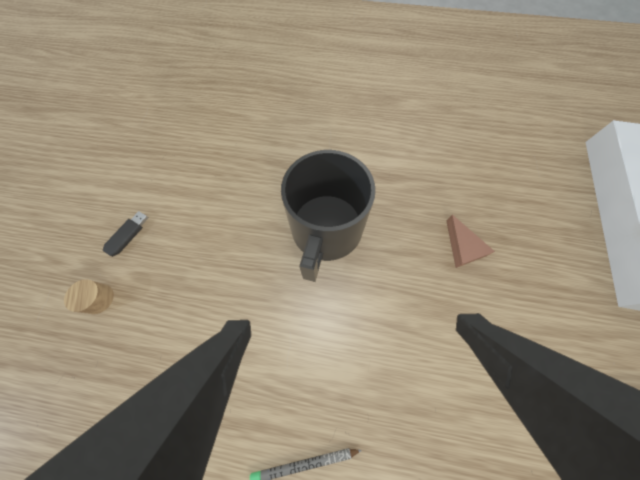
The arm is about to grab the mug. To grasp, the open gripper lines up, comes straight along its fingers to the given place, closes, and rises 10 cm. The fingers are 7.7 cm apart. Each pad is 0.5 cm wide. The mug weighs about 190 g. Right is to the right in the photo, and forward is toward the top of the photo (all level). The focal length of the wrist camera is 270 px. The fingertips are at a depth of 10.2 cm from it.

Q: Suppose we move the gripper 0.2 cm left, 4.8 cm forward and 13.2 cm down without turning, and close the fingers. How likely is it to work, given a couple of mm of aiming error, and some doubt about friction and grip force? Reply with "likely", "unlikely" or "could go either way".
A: unlikely

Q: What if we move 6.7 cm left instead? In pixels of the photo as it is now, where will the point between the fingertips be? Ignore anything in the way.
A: (177, 325)

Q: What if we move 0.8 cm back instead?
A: (354, 348)

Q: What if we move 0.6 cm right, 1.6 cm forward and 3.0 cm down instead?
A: (357, 295)

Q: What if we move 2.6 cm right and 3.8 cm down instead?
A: (396, 330)

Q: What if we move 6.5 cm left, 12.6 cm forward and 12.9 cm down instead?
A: (269, 202)

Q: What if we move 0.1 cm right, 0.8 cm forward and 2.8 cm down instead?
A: (347, 312)

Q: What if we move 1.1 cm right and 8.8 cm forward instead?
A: (367, 140)

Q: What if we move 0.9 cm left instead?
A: (328, 325)
